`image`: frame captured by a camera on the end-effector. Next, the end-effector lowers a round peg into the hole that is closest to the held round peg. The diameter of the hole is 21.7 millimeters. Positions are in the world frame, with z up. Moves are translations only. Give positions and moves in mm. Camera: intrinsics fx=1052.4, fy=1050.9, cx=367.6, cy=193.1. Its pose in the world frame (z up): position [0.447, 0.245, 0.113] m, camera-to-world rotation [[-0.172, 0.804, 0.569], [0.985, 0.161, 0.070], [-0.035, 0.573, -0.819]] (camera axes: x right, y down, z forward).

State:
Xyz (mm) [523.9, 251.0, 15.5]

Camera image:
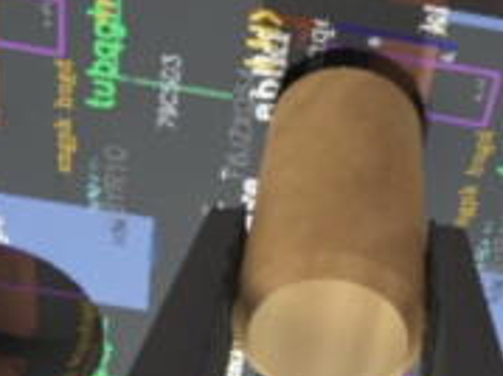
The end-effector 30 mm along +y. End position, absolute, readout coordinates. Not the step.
[523.9, 281.0, 15.5]
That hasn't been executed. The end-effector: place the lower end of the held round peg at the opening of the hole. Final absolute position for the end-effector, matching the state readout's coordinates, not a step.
[523.9, 251.2, 13.0]
